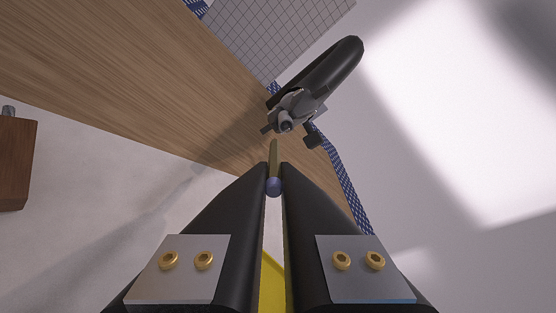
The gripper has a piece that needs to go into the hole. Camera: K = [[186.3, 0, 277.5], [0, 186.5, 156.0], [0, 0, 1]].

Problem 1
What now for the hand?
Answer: Shift the piece 12.4 mm to the right and 9.5 mm toward the viewer. Then push it straight in.
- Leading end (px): (275, 138)
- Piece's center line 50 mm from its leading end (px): (274, 157)
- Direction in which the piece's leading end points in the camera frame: [-0.01, -0.40, 0.92]

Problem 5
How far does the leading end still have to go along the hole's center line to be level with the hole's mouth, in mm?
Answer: Hard to tell from this far: about 0 to 11 mm. A closer look would help.
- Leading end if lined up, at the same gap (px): (286, 127)
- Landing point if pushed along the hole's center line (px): (275, 136)
